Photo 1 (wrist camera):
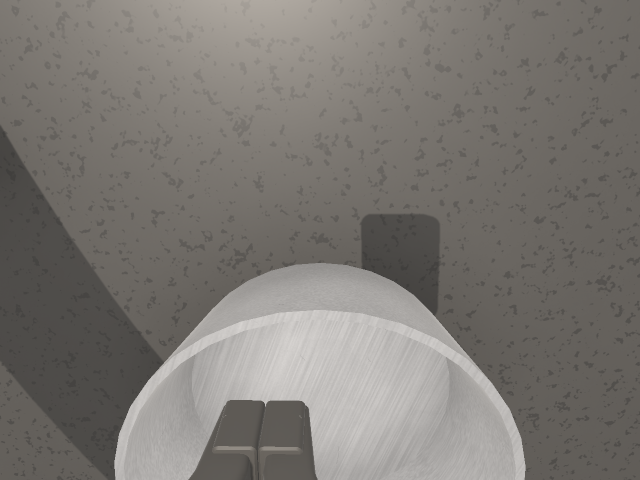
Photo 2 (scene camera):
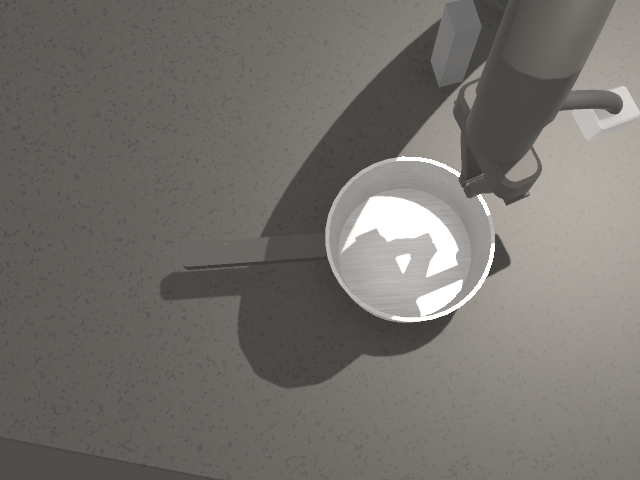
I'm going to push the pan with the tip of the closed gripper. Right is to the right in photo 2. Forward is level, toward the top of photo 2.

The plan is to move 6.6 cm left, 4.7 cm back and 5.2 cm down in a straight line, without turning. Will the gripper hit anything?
No.
